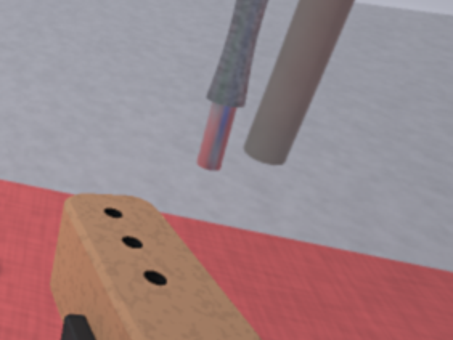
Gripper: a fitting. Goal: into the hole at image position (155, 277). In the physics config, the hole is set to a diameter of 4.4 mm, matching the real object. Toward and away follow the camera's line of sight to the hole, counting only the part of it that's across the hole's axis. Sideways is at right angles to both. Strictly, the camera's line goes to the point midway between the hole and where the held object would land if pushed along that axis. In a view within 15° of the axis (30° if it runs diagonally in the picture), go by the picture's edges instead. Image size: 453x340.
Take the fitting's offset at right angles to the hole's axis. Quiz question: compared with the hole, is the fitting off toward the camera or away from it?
Toward it
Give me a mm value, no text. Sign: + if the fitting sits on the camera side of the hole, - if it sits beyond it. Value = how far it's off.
1.1
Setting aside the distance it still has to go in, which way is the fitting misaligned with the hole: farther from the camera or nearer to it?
Nearer
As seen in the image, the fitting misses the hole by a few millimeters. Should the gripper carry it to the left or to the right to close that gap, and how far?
To the left, 3.8 mm
